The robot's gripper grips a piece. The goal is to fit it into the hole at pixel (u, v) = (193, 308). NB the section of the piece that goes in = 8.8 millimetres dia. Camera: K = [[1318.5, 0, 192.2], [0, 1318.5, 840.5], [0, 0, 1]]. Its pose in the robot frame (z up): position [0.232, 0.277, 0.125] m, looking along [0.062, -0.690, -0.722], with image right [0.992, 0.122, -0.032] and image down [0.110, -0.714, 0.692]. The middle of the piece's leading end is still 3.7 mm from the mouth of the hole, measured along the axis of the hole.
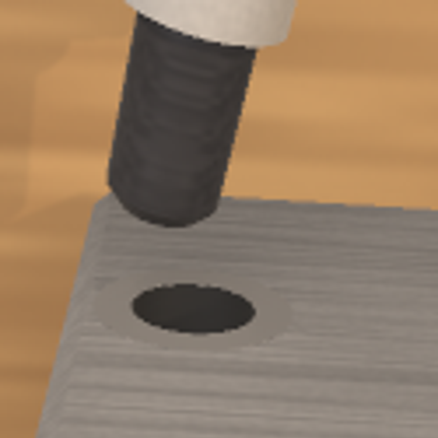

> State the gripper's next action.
Tilt the piece's back end 11° left and 5° away from the camera, pivoting on its tip. Move the piece 2.9 mm right and 9.5 mm towards the camera. Then push it straight in.
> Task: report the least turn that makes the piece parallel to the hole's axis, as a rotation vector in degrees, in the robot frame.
[-4, 0, 11]
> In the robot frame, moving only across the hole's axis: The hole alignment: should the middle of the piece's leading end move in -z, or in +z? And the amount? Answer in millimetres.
+z, 9.5 mm
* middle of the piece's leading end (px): (158, 208)
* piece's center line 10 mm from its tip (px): (189, 69)
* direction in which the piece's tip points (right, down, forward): [-0.24, 0.64, 0.73]
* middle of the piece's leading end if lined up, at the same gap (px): (195, 256)
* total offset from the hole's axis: 10.0 mm
